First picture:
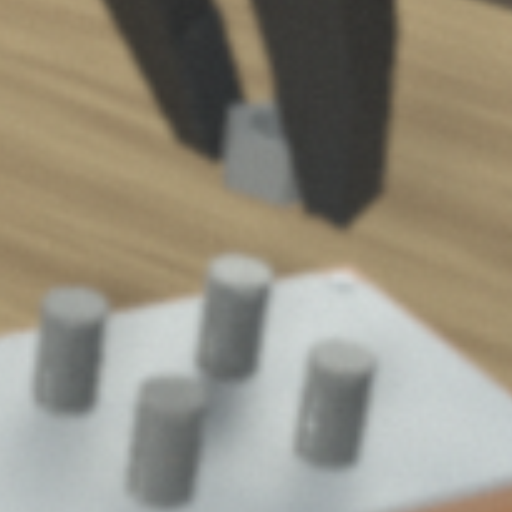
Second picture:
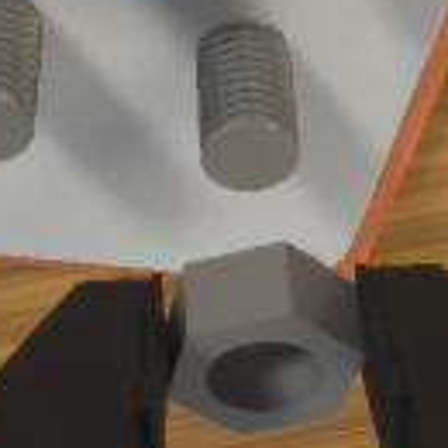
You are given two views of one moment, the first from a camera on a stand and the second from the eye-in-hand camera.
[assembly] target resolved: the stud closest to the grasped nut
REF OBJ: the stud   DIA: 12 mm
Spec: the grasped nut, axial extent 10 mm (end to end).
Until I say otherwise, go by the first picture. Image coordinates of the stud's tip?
(240, 271)
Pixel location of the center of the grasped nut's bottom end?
(278, 178)
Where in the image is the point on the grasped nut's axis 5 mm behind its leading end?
(282, 153)
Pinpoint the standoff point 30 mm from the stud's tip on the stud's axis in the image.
(264, 117)
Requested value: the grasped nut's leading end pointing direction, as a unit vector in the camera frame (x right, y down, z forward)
[-0.09, 0.89, 0.45]
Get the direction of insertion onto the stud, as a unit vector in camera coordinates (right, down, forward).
[-0.09, 0.89, 0.45]
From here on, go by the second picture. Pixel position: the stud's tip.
(250, 159)
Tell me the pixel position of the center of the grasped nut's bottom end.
(259, 304)
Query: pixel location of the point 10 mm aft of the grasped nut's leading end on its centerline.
(264, 376)
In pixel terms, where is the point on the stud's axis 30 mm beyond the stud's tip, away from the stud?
(266, 367)
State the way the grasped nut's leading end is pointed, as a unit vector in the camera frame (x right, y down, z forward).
[-0.07, -0.79, 0.61]
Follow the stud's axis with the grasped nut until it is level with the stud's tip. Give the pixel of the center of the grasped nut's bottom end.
(251, 197)
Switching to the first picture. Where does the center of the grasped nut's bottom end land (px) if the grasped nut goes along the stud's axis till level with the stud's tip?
(265, 261)
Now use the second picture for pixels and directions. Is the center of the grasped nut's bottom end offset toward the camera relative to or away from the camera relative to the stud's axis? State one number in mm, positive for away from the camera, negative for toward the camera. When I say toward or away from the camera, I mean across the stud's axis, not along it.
6.4
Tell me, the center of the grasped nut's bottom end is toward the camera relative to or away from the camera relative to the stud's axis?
away
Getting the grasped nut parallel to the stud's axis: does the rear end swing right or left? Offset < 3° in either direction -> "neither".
neither
